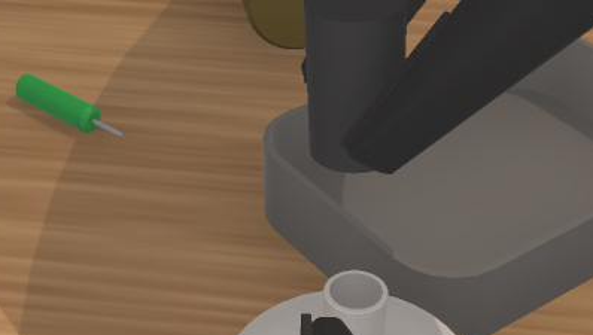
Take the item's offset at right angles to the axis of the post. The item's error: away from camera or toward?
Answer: Away from the camera.
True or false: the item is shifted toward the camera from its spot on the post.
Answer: False
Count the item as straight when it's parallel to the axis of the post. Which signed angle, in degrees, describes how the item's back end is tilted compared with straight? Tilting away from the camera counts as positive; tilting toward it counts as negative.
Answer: +4°
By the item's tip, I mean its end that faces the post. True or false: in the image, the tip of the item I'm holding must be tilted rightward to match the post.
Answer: False
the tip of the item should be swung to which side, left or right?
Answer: left
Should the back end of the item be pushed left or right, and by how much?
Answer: Right, 3°
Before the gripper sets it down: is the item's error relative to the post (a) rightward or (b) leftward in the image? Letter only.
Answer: b
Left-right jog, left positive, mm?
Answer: -2.0 mm
